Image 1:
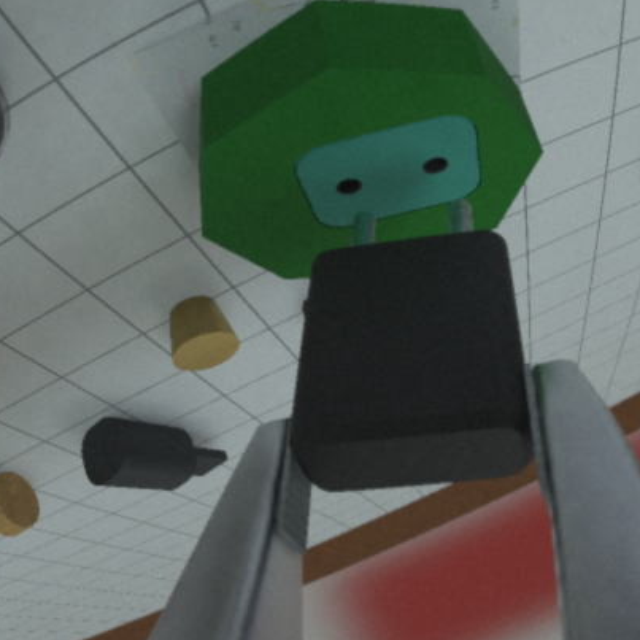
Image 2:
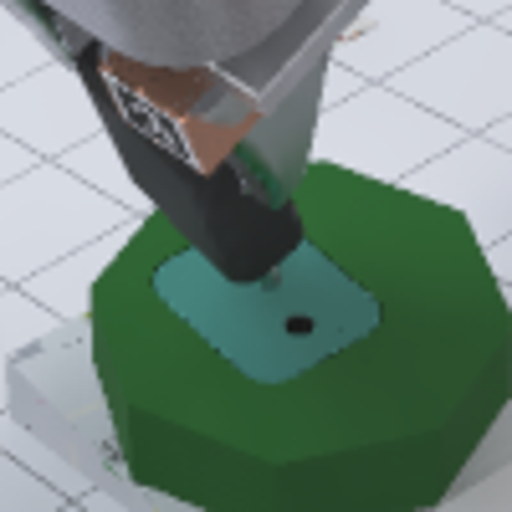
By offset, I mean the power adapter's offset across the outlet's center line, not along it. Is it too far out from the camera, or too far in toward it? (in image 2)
Too far in toward the camera, 1.0 mm.
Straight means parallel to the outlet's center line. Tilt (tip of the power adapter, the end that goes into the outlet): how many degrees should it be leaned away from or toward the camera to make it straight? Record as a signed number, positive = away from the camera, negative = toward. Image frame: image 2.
-19°
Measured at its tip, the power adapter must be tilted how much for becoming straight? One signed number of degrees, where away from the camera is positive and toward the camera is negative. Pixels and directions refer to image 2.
-19°
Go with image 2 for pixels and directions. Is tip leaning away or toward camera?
away
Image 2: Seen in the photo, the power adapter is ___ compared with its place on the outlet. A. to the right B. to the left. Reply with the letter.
B
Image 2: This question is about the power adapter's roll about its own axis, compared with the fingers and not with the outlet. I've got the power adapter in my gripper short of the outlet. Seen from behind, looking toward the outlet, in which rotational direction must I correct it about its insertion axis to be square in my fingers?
Counter-clockwise
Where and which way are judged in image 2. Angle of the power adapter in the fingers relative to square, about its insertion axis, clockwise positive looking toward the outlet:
+10°
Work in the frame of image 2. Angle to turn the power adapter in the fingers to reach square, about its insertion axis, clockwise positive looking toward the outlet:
-10°
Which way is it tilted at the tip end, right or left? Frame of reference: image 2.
right
